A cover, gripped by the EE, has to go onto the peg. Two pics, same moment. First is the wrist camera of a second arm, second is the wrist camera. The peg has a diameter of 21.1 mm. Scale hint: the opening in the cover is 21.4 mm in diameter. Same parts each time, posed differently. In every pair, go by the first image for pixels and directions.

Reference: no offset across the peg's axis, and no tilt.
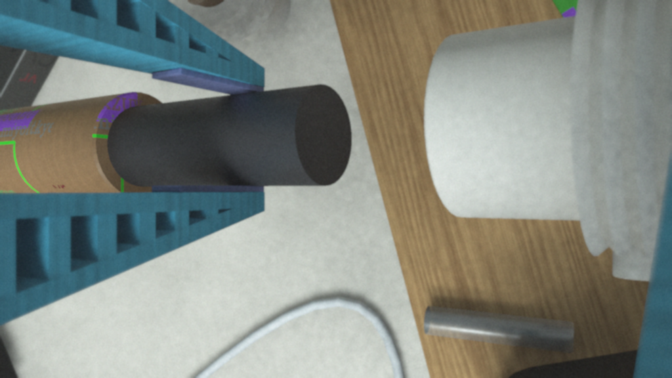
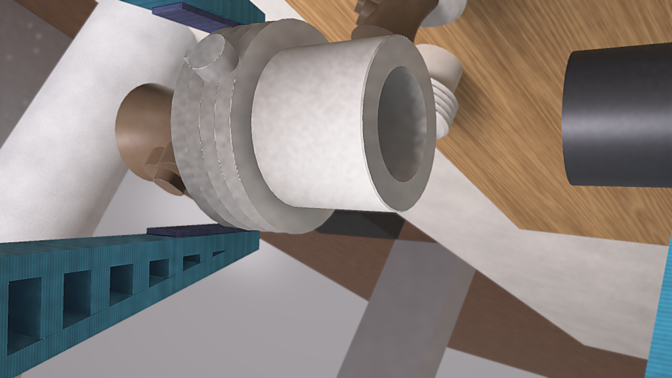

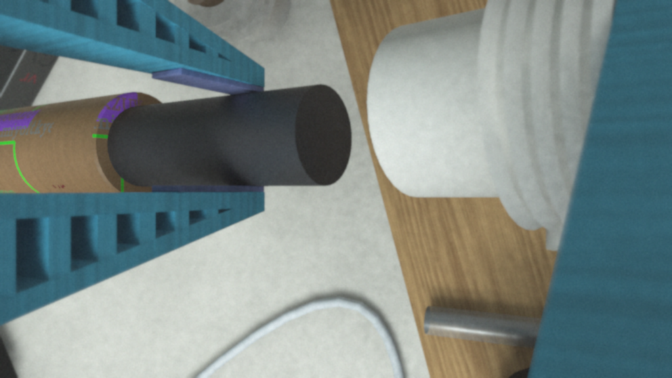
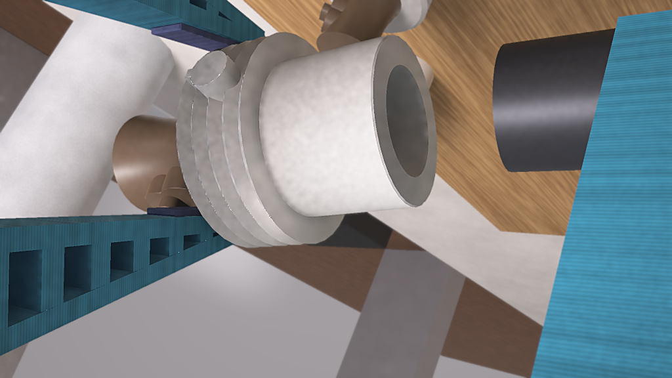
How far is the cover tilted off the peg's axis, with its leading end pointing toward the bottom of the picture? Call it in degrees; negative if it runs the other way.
1.1
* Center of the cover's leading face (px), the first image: (415, 112)
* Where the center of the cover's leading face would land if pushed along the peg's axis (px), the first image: (329, 119)
